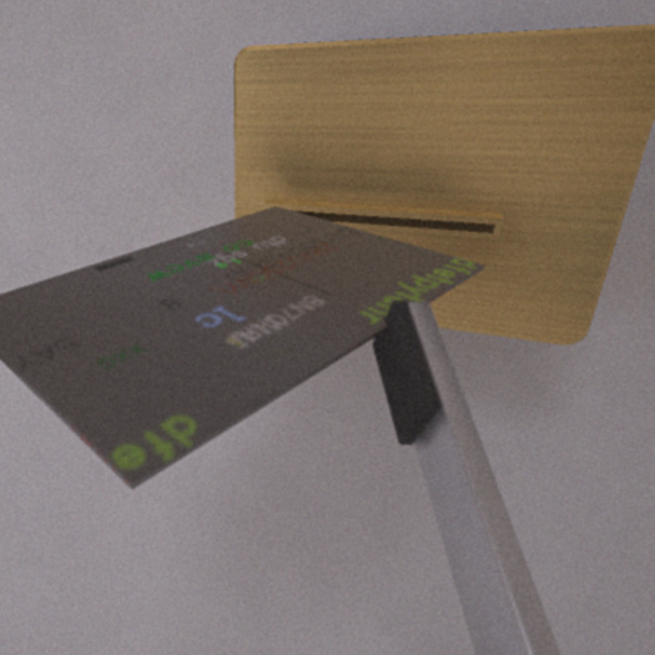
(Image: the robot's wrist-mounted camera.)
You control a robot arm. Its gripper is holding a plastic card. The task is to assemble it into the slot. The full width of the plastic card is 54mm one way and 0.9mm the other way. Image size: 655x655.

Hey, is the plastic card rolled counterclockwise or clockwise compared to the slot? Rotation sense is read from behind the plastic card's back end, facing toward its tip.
clockwise
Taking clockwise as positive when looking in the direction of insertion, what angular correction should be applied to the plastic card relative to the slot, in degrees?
-3°
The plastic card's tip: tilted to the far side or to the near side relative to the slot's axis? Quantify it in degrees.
near side, 8°
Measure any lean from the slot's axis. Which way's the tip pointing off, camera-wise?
Toward the camera.
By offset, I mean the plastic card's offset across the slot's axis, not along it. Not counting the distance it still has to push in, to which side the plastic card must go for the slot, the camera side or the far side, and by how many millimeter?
To the far side, 1.3 mm.
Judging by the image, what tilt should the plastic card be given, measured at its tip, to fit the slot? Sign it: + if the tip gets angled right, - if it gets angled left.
-24°
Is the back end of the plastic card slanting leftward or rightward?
It slants leftward.
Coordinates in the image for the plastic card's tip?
(364, 232)
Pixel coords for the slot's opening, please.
(371, 220)
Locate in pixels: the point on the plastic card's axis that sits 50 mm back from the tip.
(206, 299)
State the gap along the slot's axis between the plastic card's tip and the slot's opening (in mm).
15.1 mm
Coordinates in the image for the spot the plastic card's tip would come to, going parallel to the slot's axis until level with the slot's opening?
(372, 215)
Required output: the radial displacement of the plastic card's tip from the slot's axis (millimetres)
1.3 mm
